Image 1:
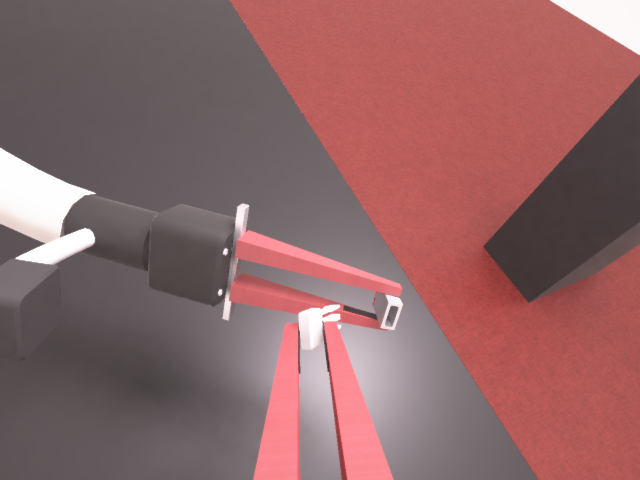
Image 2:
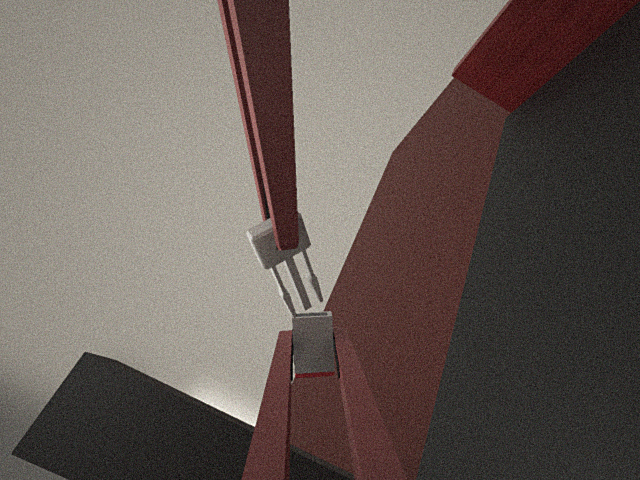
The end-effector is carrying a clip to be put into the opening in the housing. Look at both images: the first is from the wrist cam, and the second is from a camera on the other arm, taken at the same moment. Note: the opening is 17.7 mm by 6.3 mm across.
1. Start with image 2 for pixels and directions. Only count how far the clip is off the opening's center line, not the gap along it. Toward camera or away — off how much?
43 mm toward the camera.
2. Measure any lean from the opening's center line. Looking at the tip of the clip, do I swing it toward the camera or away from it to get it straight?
Toward
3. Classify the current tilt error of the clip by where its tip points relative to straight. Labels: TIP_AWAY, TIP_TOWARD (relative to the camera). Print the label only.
TIP_AWAY
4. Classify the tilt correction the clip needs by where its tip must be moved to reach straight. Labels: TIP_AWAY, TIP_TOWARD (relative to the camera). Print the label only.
TIP_TOWARD
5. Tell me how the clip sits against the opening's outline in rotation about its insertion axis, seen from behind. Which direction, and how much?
Counterclockwise, 21 degrees
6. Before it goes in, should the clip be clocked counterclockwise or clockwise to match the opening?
clockwise
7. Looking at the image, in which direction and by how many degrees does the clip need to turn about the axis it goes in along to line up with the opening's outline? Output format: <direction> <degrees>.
clockwise 21
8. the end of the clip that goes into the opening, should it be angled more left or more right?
left
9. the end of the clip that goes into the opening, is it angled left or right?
right
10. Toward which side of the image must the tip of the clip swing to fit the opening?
Left
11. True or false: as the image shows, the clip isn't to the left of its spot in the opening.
False
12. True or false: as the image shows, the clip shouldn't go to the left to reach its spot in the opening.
True
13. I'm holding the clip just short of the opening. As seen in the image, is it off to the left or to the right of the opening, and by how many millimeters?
To the left, 3 mm
